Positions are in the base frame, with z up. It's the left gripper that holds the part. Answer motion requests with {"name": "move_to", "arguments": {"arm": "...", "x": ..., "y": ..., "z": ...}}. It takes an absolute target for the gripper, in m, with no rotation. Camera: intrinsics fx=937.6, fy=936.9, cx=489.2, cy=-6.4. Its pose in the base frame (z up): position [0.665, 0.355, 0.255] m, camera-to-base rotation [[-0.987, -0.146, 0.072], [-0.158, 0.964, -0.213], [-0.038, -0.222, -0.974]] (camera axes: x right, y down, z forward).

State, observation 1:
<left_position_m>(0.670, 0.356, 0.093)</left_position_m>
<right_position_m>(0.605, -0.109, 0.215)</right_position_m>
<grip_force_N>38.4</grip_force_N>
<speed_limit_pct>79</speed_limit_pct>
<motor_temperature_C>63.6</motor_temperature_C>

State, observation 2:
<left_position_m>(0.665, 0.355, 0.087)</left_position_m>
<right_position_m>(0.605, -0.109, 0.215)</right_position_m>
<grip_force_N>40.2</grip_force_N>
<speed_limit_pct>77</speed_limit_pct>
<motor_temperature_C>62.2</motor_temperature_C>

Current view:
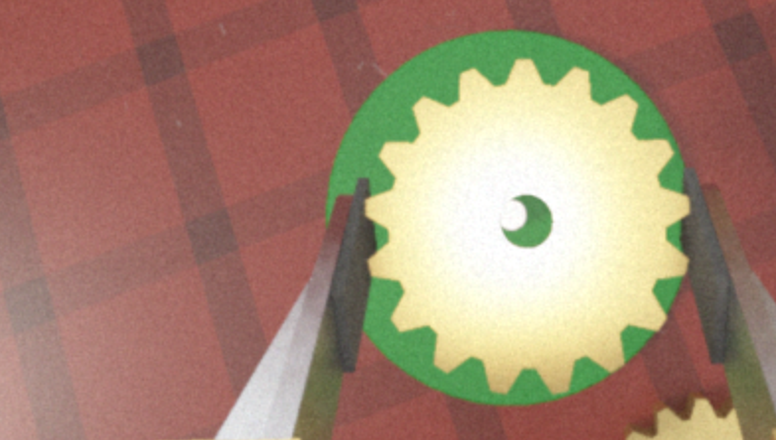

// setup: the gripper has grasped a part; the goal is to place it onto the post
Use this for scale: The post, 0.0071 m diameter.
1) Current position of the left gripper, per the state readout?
(0.665, 0.355, 0.087)
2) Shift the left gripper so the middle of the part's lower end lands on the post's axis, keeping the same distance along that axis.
{"name": "move_to", "arguments": {"arm": "left", "x": 0.669, "y": 0.355, "z": 0.087}}
